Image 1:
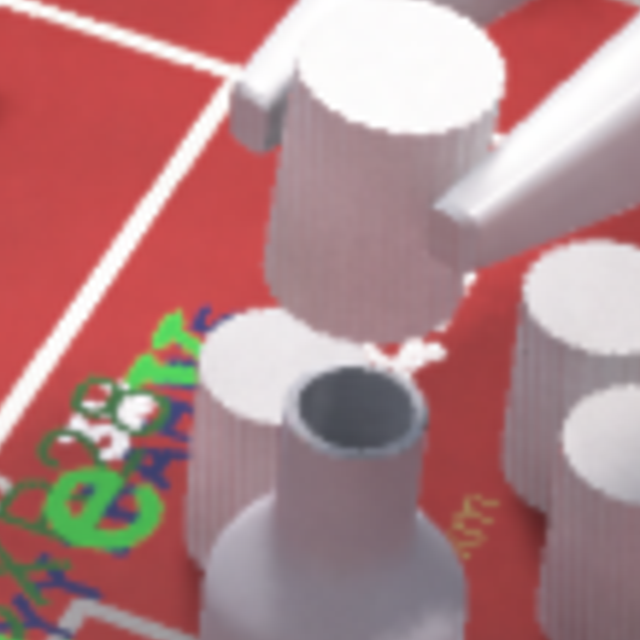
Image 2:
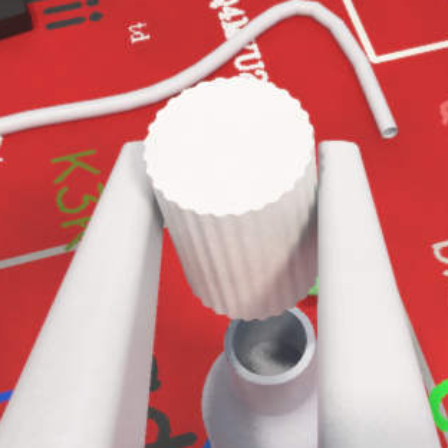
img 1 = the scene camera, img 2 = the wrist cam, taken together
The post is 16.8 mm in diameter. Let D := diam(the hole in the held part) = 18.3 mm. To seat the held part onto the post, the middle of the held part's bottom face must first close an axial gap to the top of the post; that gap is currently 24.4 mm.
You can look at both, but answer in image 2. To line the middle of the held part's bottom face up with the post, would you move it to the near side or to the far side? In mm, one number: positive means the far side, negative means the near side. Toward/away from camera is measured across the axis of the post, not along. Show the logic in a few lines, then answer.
Image 2: bottom at (253, 256), post at (269, 340)
Image 1: bottom at (363, 275), post at (356, 407)
Let g be the gap along the axis, d the offset away from image 2's camera, and s the offset to the right in image 2
s ≈ -1.0 mm
In image 2 it looks 13.6 mm out along the axis: 0.41 g + 0.91 d + 0.01 s = 13.6
In image 1 it looks 14.8 mm out along the axis: 0.72 g - 0.62 d + 0.3 s = 14.8
Solving: g = 24.4 mm, d = 4.0 mm
Final answer: -4.0

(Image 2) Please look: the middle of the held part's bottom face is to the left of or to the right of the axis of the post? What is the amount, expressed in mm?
Left, 1.0 mm

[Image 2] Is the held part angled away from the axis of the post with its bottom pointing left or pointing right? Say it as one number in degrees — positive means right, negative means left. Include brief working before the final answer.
Bottom at (253, 256)
30 mm back along its center line: (230, 150)
If it were straight, that would be at (240, 147)
The difference has a component of 10.1 px left
At about 7.46 px/mm, that's 10.1 / 7.46 = 1.4 mm
Its back end leans asin(1.4 / 30) = 3° that way, so its bottom points right
Final answer: +3
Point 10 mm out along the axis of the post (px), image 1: (363, 345)
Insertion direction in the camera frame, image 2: [0.00, 0.57, 0.82]
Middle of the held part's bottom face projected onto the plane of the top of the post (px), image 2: (261, 320)
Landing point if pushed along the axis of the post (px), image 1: (345, 431)
